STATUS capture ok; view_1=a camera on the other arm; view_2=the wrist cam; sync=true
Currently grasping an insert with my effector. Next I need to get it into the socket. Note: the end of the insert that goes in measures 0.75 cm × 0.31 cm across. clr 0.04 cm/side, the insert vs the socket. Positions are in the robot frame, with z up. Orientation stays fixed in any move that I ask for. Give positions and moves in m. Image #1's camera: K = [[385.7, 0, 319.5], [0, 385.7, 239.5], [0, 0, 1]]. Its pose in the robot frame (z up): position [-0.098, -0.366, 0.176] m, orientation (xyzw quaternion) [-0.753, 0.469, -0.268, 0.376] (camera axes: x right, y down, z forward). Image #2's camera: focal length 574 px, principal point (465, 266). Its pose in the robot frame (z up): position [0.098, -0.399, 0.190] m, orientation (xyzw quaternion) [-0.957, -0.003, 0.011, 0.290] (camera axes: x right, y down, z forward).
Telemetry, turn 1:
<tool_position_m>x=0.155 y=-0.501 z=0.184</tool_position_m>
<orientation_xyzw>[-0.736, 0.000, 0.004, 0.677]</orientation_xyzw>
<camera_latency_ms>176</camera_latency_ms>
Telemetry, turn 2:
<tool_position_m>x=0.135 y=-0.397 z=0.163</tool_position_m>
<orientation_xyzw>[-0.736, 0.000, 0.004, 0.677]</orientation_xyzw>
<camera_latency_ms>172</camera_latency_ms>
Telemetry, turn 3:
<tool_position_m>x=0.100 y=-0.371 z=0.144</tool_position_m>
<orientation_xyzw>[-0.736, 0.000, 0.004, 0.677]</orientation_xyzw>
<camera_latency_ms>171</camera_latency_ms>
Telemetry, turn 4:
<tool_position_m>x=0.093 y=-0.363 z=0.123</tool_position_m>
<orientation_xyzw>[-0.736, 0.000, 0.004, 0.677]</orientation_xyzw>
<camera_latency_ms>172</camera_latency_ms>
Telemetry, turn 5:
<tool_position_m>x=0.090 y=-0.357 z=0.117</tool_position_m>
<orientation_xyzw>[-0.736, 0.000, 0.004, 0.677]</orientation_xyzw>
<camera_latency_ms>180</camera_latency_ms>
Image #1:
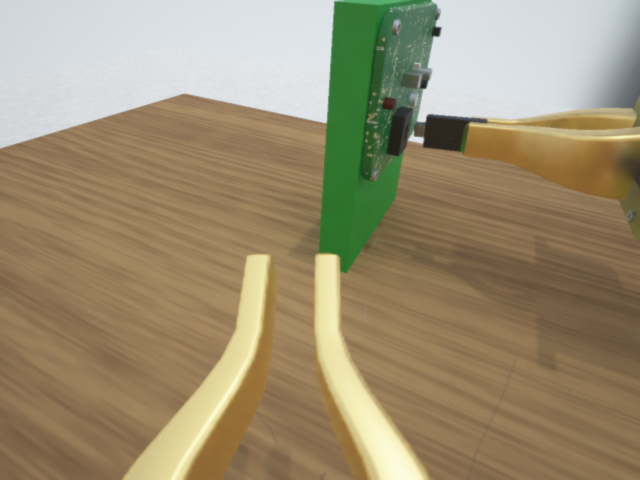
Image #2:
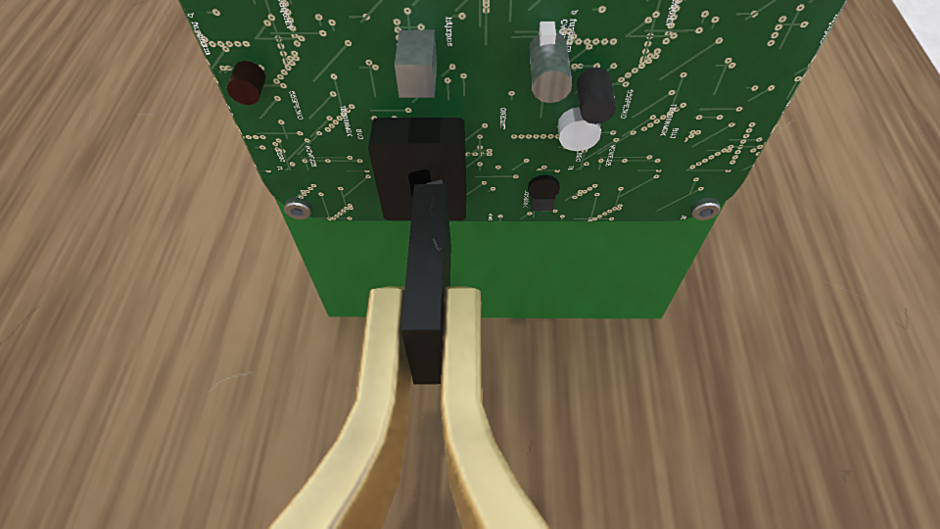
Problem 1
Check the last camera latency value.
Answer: 180 ms
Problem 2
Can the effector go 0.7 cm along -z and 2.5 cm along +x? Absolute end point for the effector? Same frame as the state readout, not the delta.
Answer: x=0.115 y=-0.357 z=0.110
